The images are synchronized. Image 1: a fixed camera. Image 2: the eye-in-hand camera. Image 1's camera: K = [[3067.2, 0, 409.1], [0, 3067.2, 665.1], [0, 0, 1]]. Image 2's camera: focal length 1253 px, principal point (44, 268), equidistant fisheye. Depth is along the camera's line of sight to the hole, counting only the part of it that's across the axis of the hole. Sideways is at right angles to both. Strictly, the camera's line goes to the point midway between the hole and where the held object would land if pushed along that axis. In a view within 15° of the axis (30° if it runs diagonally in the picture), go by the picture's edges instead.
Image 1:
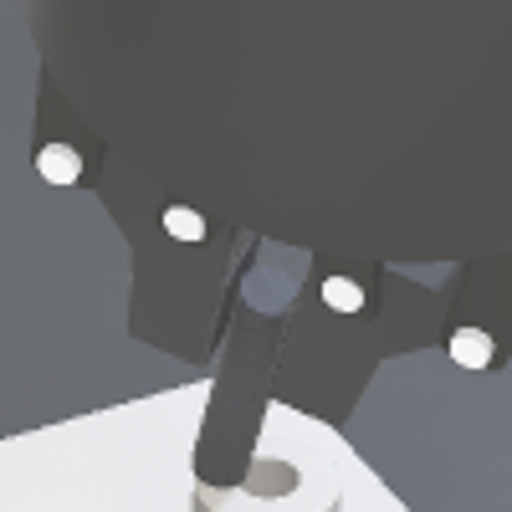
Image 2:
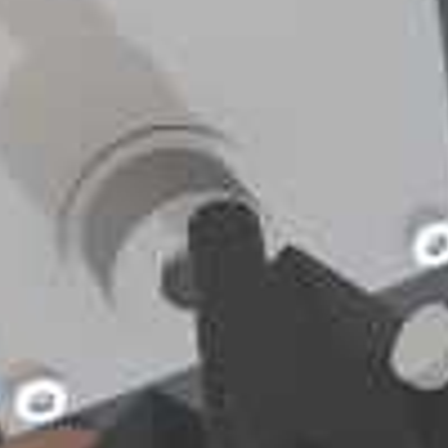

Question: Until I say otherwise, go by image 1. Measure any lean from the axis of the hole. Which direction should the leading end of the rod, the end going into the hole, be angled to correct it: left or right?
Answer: right
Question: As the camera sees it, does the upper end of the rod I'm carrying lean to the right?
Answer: Yes
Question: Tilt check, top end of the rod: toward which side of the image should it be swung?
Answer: Left
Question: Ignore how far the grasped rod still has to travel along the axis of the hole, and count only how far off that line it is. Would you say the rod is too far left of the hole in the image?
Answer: Yes
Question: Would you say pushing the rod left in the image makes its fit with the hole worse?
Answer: Yes
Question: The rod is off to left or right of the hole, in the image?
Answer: Left
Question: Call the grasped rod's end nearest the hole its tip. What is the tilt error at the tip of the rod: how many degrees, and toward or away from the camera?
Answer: 14° away from the camera
